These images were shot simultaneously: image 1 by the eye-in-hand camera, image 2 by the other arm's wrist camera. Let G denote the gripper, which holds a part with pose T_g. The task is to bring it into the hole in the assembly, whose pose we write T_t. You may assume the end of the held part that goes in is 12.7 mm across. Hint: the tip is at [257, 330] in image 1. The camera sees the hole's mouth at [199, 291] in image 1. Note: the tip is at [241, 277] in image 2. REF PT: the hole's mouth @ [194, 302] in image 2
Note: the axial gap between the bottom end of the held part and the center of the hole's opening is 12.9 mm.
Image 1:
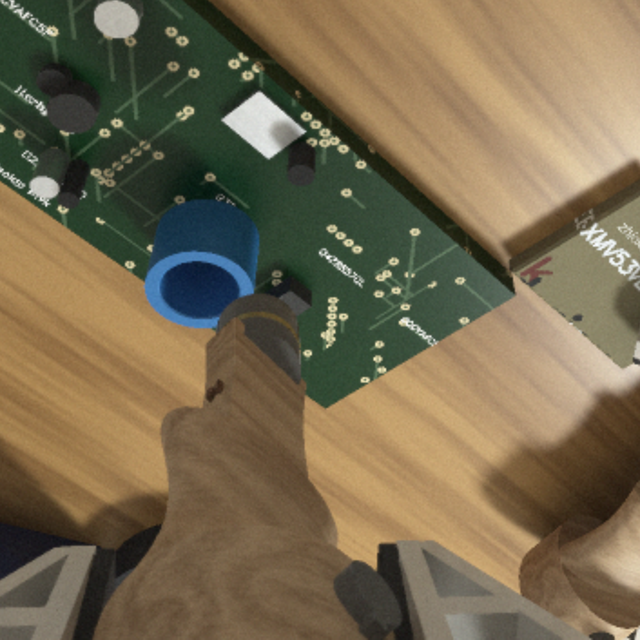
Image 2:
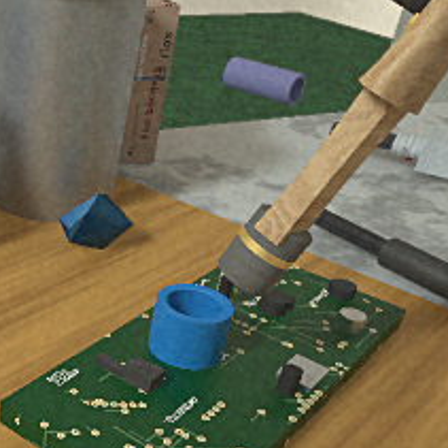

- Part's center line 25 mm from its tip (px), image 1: [254, 408]
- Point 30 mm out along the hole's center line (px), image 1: [174, 442]
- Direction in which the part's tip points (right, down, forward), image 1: [-0.12, -0.21, 0.97]
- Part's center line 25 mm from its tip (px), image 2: [320, 181]
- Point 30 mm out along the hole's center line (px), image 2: [222, 182]
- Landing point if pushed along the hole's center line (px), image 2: [228, 328]
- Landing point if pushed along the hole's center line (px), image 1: [263, 271]
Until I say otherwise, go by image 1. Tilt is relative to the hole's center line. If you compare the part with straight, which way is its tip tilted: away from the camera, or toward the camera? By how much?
Away from the camera, 24.1 degrees
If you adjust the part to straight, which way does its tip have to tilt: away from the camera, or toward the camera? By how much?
Toward the camera, 24.1 degrees
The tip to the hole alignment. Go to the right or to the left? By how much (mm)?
Left, 10.0 mm
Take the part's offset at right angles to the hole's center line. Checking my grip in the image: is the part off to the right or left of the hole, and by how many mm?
Right, 10.0 mm
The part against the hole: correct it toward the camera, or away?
away
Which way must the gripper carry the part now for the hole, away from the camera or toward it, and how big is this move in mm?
Away from the camera, 6.1 mm.
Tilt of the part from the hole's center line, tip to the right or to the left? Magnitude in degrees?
Left, 0.4°
